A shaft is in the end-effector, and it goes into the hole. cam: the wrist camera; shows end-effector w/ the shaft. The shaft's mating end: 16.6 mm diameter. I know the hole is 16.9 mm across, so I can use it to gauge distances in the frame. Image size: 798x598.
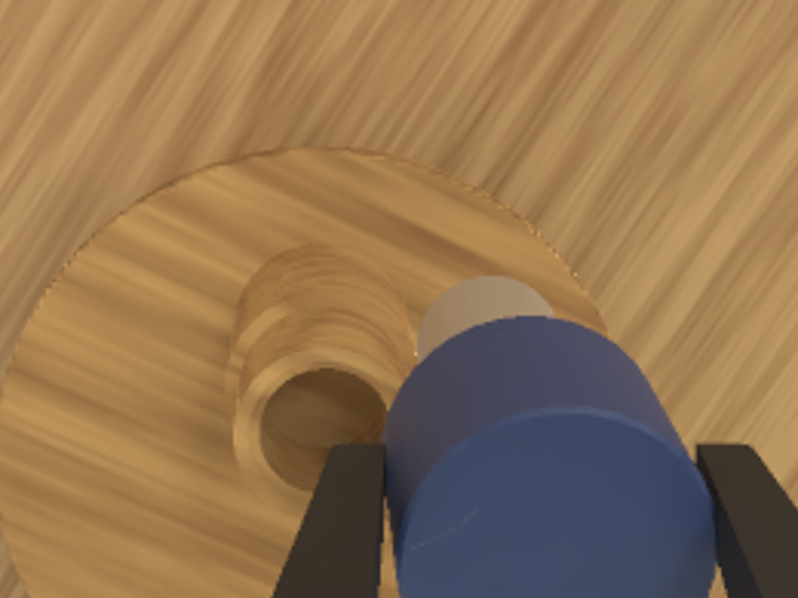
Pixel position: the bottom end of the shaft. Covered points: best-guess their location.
(488, 344)
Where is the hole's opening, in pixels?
(325, 435)
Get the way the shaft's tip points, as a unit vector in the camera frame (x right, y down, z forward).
[-0.09, -0.27, 0.96]
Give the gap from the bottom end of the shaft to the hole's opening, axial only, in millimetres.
17
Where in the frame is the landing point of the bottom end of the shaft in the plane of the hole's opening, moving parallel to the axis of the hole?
(473, 305)
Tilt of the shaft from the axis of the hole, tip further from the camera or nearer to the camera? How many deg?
4 degrees nearer
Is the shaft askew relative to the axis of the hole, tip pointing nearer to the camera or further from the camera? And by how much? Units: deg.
4 degrees nearer
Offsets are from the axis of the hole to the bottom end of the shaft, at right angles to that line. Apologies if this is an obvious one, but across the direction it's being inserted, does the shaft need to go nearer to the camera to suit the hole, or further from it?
further
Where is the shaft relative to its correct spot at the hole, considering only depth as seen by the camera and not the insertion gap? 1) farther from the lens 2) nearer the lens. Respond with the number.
2
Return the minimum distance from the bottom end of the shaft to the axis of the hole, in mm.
25
